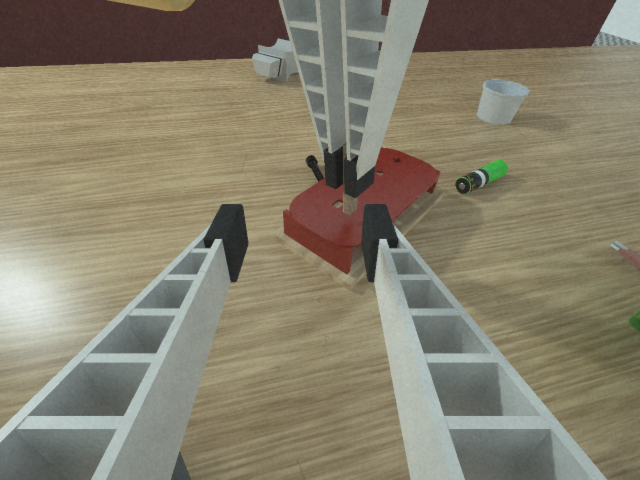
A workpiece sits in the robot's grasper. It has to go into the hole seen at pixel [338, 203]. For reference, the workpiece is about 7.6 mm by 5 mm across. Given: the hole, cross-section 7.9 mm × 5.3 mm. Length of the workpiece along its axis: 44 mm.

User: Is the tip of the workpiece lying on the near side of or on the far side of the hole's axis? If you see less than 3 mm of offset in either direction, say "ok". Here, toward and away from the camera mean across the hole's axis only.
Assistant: near side
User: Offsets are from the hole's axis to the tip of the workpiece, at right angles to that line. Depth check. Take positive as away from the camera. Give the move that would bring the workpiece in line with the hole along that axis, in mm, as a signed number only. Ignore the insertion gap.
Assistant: +13
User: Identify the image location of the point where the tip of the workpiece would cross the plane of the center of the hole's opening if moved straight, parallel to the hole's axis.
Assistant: (349,218)
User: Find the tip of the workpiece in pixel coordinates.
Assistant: (350,210)
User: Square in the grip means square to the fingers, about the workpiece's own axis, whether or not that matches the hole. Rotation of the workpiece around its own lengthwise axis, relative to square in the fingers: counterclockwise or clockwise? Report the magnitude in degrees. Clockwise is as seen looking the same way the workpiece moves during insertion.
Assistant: Can't tell exactly from this view: probably between 18 deg clockwise and 13 deg counterclockwise. I'd look again from closer, or from another side.
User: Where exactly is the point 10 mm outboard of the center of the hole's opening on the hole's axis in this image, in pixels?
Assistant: (339,190)
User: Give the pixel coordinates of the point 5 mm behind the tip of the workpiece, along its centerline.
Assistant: (350,203)
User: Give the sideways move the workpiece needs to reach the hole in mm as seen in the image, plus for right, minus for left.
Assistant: -7 mm
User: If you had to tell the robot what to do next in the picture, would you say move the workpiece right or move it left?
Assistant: I'd say move it left.
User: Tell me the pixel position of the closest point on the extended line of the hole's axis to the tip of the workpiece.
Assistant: (339,195)
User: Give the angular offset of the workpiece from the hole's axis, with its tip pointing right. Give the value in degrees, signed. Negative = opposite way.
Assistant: 5
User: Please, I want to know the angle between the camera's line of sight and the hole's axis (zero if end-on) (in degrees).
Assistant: 52
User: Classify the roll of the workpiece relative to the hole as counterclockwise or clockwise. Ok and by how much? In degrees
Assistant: Unclear from this view: probably between 27 deg clockwise and 5 deg counterclockwise. I'd look again from closer, or from another side.
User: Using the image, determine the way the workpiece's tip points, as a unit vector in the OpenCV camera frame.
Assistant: [0.05, 0.70, 0.71]
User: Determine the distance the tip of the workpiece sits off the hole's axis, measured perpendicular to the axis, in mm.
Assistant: 15
